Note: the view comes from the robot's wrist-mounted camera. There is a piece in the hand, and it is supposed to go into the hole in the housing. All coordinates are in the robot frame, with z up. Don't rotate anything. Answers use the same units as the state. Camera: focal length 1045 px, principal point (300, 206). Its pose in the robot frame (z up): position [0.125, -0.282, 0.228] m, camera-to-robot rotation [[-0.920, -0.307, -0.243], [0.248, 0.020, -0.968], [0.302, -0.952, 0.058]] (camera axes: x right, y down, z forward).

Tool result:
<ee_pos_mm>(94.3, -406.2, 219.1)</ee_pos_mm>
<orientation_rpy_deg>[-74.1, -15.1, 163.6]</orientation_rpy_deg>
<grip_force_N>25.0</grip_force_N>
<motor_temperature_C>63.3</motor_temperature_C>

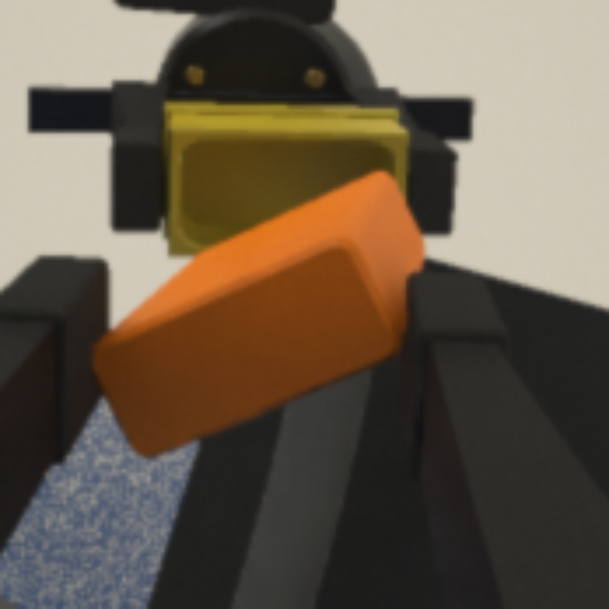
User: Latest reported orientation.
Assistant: [-74.1, -15.1, 163.6]
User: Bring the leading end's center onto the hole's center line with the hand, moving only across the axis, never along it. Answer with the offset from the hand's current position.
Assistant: (1.1, 0.4, 2.2)
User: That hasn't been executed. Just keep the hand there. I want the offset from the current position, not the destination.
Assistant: (0.0, 0.0, 0.0)
